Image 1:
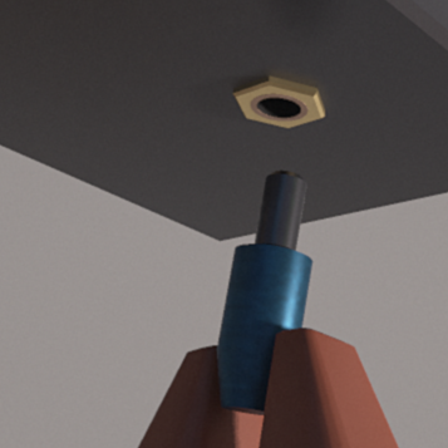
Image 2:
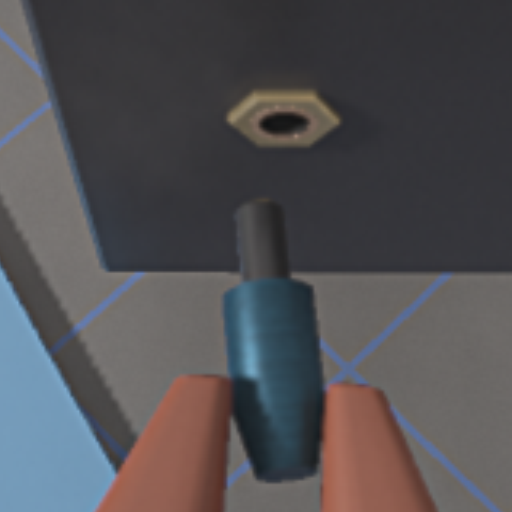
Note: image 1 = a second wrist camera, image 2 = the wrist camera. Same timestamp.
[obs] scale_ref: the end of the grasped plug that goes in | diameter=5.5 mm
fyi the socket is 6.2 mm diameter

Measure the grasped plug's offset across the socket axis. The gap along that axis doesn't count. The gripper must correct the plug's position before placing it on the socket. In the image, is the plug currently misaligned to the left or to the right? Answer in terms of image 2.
To the left

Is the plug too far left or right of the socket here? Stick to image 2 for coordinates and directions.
left

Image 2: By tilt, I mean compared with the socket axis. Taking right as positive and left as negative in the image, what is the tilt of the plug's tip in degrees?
-5°

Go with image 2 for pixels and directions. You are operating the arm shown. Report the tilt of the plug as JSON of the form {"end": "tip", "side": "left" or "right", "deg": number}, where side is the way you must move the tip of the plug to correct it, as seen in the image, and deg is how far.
{"end": "tip", "side": "right", "deg": 5}
